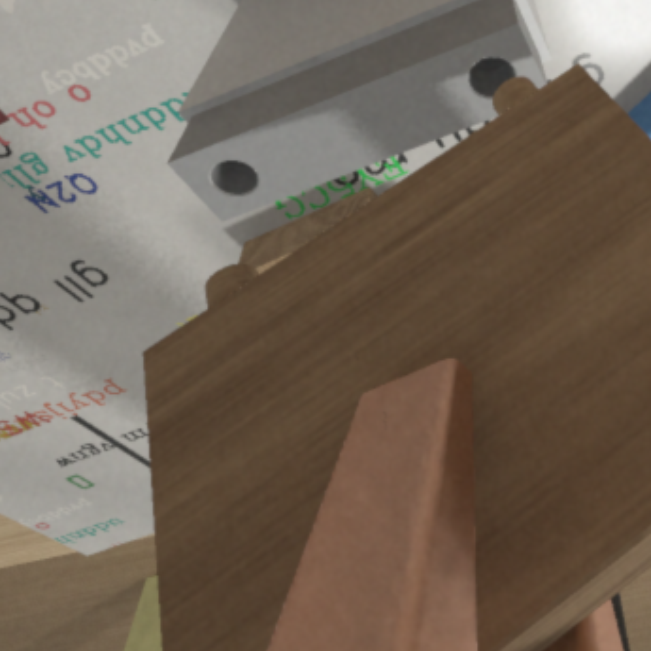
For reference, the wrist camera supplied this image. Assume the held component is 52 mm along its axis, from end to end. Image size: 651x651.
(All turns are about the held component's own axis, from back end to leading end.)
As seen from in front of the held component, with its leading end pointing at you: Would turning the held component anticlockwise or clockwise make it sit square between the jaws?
Clockwise

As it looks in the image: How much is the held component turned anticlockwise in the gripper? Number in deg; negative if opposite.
-5
